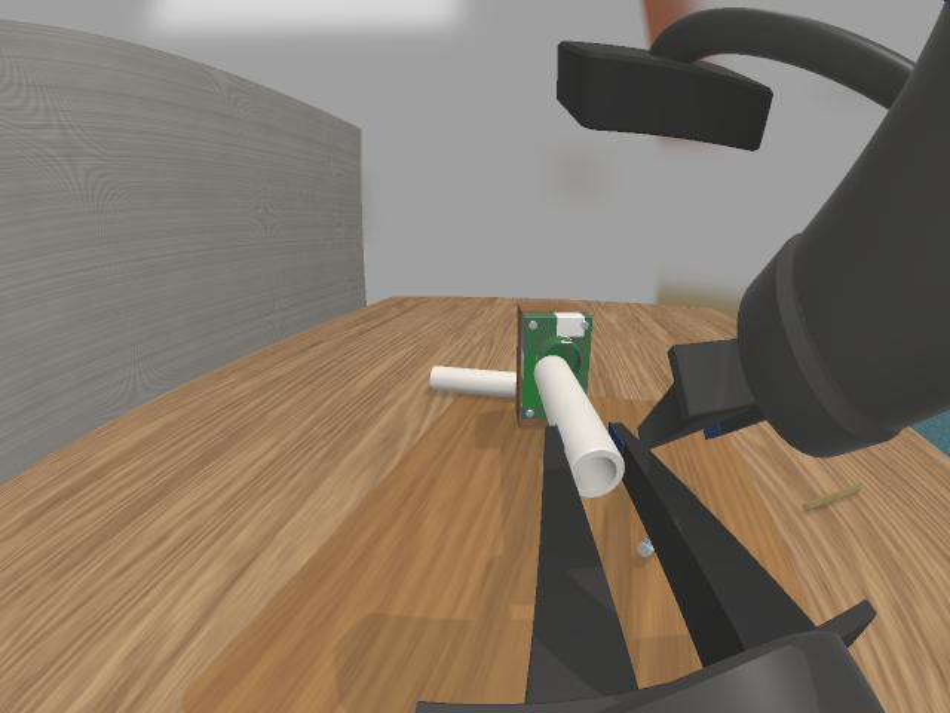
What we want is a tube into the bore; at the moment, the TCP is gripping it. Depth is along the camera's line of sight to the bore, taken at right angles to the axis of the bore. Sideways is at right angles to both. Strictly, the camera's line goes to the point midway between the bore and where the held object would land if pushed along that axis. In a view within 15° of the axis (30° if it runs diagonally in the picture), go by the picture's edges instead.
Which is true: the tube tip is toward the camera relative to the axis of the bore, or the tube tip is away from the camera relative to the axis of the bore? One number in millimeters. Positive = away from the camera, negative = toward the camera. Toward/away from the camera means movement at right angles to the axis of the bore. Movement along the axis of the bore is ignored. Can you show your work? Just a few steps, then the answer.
Tip at [551, 372], bore at [561, 363]
Gap along the axis ≈ 0.2 mm
Pushed straight in, it lands at [551, 372]
Its miss has a component of 3.3 px away from the camera
Scale that way ≈ 1.49 px/mm
Offset = 3.3 / 1.49 = 2.2 mm
=> +2.2

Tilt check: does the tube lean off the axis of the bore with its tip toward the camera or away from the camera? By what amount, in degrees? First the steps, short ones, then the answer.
Tip at [551, 372]
50 mm back along its center line: [566, 405]
If it were straight, that would be at [566, 405]
The difference has a component of 0.0 px toward the camera
At about 1.75 px/mm, that's 0.0 / 1.75 = 0.0 mm
Its tail end leans asin(0.0 / 50) = 0° that way
=> 0°

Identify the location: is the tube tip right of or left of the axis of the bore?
Left
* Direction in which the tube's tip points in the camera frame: [0.04, -0.29, 0.96]
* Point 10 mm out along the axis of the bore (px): [564, 368]
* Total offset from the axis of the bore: 8.5 mm
